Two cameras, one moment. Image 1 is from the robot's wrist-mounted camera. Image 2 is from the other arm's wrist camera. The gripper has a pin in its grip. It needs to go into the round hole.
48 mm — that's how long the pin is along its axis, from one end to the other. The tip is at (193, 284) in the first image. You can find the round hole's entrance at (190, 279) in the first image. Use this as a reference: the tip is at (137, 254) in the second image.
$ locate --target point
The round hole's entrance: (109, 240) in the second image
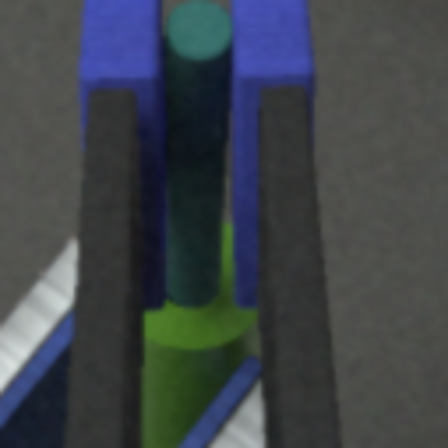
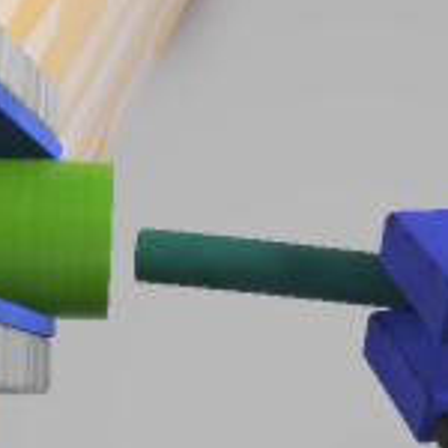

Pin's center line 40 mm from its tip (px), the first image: (198, 79)
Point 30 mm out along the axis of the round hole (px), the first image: (203, 84)
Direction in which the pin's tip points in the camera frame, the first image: [-0.03, 0.61, 0.79]
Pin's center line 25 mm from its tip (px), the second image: (384, 281)
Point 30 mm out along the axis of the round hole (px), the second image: (389, 252)
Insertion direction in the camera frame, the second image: [-0.96, 0.00, -0.29]
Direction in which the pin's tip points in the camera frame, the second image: [-0.99, -0.10, -0.13]
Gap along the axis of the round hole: 2.9 mm
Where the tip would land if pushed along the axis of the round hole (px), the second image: (109, 254)
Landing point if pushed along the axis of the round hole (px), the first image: (192, 300)
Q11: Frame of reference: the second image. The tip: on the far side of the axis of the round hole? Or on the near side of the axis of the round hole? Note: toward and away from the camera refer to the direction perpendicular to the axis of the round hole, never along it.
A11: Near side
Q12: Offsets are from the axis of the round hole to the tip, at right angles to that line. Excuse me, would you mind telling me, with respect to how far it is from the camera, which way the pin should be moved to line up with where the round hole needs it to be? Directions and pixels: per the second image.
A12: Farther from the camera
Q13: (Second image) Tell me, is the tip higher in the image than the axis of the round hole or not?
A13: No
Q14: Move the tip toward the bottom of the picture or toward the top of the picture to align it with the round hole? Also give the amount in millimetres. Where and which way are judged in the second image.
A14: Up, 1.4 mm
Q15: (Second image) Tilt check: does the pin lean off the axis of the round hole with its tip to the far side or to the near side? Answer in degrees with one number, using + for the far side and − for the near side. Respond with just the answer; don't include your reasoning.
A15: +10
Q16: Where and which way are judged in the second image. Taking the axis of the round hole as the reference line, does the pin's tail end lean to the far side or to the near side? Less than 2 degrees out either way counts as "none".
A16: Near side
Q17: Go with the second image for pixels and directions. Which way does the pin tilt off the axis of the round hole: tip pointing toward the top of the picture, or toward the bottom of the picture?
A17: Up
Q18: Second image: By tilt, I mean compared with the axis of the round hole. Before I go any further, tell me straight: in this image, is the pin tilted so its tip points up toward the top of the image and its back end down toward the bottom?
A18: Yes
